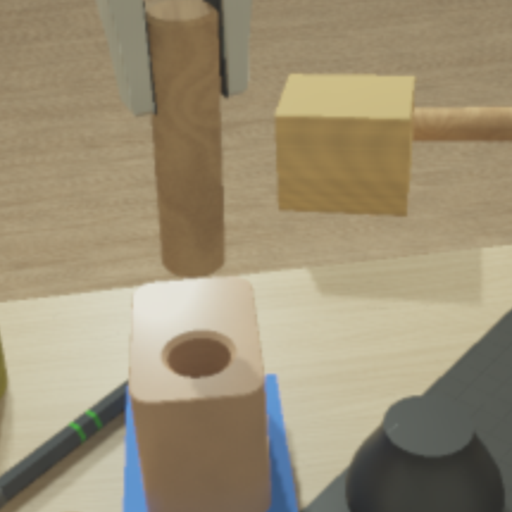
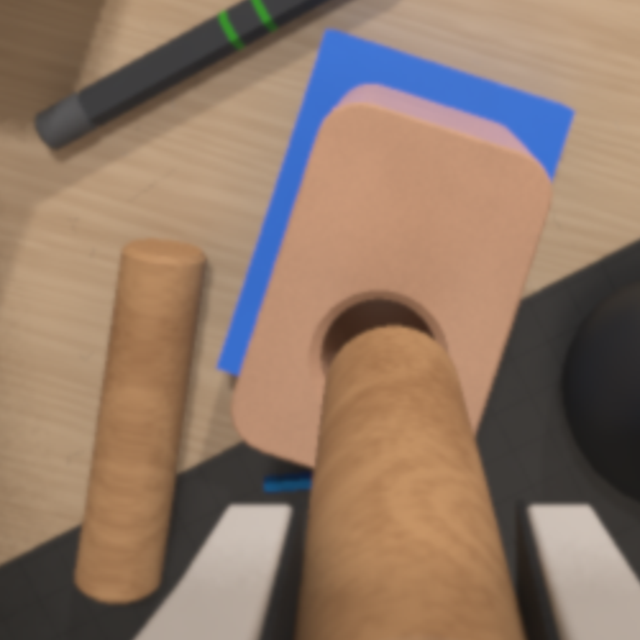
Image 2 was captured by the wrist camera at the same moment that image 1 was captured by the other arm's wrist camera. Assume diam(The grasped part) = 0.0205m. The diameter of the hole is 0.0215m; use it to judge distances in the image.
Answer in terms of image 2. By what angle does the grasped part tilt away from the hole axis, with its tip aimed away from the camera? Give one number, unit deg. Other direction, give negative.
0
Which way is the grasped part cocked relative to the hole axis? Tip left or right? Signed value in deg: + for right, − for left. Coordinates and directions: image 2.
-2
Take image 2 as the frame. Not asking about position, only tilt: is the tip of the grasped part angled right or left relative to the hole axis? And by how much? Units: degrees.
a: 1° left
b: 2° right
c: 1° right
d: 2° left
d
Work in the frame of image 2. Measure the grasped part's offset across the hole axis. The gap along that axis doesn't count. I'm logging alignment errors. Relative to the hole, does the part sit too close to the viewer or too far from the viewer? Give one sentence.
It sits too close to the viewer.
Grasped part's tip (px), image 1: (193, 263)
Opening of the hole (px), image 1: (198, 353)
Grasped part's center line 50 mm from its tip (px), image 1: (186, 120)
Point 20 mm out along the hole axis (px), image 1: (193, 304)
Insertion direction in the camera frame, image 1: [0.08, 0.84, 0.54]
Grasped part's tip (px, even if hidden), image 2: (392, 391)
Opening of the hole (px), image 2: (378, 360)
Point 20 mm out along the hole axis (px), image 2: (375, 399)
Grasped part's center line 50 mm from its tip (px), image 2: (402, 555)
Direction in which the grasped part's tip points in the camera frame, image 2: [-0.04, -0.02, 1.00]
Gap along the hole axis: 32.0 mm
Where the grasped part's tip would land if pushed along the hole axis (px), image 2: (395, 330)
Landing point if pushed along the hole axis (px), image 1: (201, 341)
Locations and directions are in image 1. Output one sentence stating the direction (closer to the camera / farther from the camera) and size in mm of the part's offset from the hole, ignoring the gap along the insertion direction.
The part is 6.1 mm farther from the camera.
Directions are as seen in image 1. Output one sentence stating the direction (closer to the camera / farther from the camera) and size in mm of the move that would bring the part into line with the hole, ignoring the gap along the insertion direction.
Move it 6.1 mm closer to the camera.
